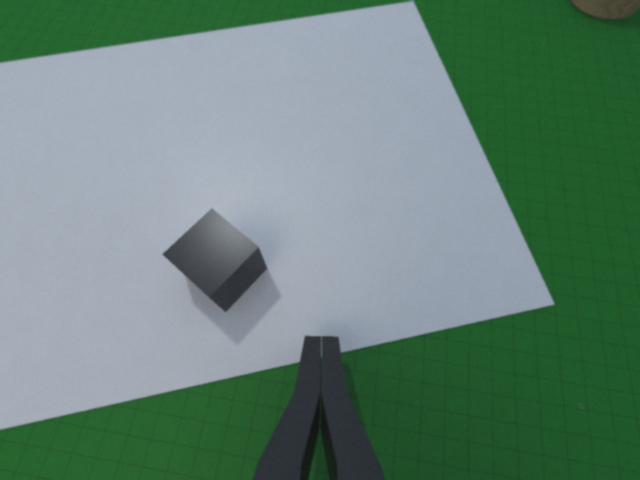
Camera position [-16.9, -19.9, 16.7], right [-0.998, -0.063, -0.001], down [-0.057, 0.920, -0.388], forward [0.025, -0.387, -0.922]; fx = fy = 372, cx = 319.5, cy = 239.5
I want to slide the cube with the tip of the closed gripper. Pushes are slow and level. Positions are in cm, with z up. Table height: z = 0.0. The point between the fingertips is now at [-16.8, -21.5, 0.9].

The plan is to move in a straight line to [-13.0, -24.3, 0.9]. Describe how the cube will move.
It slides along with almost no turn.

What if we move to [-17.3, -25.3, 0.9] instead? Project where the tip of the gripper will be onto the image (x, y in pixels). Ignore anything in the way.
[338, 266]

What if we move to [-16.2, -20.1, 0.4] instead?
[304, 390]

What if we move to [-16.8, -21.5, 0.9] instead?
[321, 352]

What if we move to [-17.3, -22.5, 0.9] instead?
[335, 328]

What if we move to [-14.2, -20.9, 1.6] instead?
[252, 363]
